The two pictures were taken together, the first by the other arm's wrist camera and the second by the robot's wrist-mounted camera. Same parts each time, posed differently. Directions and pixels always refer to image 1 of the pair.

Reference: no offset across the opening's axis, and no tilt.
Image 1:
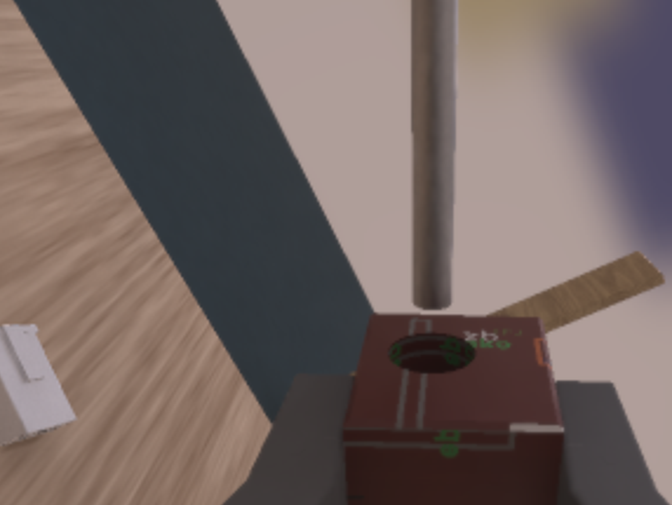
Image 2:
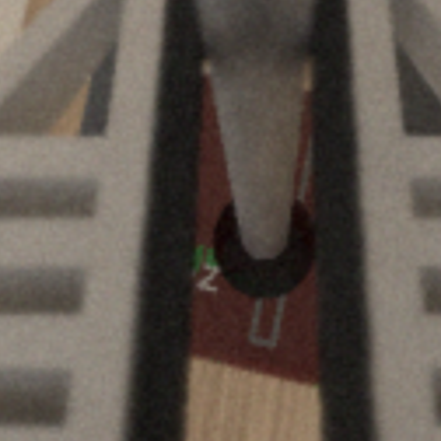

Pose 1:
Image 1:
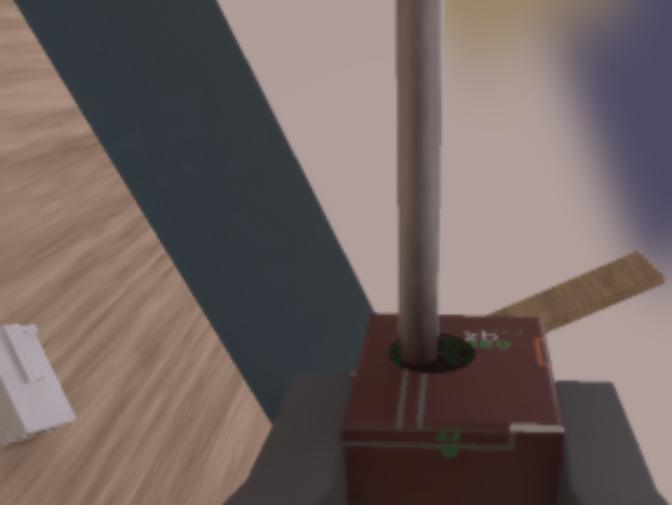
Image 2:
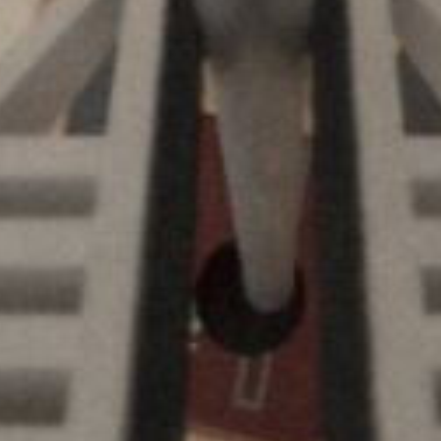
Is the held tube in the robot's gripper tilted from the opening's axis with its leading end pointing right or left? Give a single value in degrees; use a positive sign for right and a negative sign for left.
0
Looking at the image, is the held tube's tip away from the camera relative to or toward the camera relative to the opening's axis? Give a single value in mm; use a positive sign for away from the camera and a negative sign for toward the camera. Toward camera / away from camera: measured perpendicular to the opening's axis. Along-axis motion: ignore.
-1.2
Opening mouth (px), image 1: (431, 352)
